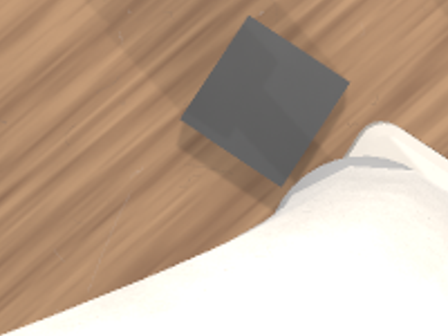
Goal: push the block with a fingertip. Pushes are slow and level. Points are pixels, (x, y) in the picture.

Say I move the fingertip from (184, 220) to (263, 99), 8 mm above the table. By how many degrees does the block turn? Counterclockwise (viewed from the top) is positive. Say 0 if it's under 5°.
0
